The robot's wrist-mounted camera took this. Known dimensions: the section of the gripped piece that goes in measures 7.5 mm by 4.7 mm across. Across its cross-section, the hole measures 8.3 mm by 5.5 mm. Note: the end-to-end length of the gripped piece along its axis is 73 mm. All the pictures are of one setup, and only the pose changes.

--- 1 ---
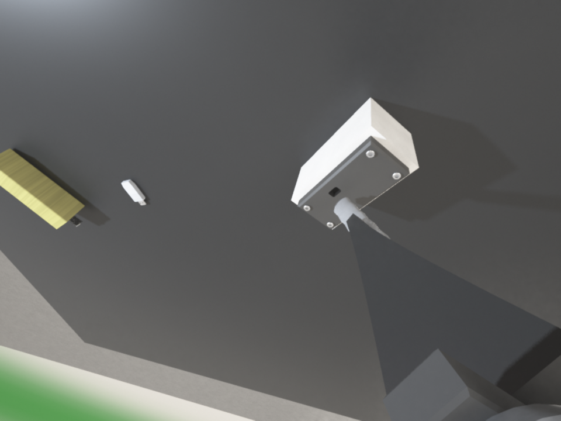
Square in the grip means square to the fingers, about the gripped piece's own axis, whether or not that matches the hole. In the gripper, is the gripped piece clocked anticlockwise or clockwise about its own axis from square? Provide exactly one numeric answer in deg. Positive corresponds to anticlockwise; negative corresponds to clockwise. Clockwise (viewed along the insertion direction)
-1
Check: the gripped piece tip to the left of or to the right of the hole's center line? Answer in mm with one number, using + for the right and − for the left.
3.7
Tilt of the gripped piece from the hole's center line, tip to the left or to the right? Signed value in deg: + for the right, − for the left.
-17
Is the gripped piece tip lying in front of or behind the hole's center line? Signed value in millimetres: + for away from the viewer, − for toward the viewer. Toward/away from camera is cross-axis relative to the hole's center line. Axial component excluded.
2.6
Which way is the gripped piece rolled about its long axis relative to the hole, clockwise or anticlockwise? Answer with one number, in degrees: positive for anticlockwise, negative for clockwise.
-1
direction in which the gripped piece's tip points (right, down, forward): [-0.08, -0.33, 0.94]
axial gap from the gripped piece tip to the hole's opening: 7.6 mm

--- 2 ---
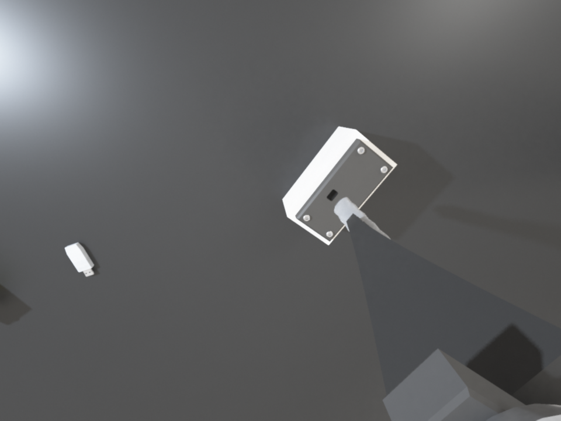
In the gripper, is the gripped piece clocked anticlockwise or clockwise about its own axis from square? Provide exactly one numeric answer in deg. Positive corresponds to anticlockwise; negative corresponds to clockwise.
0
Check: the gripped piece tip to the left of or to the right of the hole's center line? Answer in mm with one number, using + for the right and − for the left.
0.1
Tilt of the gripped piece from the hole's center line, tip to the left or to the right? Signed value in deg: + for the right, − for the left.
0
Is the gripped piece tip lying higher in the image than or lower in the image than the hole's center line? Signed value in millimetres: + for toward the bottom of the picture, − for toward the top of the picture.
0.0
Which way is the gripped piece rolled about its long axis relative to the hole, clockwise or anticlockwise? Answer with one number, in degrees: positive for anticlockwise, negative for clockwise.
0
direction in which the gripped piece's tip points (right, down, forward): [-0.08, -0.33, 0.94]
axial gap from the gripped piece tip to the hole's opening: 17.9 mm

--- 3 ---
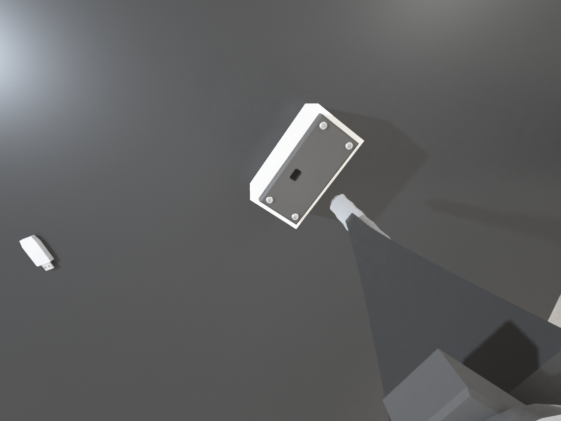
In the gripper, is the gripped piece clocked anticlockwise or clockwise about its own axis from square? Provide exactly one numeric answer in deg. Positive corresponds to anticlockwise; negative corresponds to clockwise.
0
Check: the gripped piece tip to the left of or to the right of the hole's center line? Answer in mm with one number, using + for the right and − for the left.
24.5
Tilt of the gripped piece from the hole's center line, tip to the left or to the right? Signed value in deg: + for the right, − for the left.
-2
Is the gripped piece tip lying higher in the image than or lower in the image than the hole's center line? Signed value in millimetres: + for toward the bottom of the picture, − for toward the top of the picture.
14.0
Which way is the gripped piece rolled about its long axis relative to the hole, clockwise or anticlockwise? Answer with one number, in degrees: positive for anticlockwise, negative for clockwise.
-1
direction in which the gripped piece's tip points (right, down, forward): [-0.13, -0.36, 0.92]
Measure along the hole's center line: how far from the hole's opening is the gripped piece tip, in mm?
Can't tell exactly from this far: about 9 to 30 mm. A closer look would help.

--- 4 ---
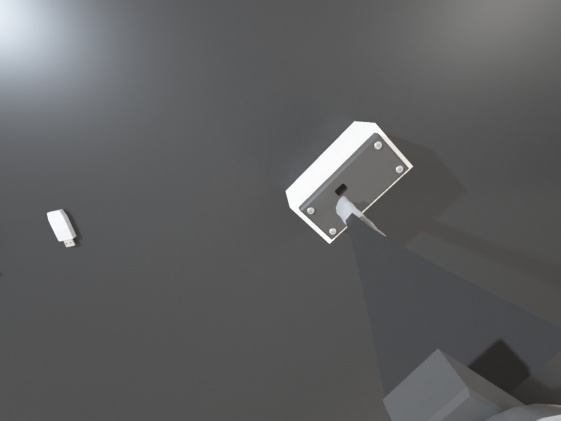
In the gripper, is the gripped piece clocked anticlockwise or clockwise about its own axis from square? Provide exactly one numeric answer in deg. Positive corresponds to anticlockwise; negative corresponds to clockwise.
23
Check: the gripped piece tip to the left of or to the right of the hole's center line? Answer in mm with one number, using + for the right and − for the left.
-2.3
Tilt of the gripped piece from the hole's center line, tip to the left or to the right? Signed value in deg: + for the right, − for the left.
-2
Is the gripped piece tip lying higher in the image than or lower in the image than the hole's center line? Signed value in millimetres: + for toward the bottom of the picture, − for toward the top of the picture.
7.5
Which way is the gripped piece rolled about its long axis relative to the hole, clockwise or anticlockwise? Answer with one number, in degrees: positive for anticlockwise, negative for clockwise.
31
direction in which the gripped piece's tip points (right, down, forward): [-0.08, -0.33, 0.94]
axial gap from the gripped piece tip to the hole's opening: 5.3 mm
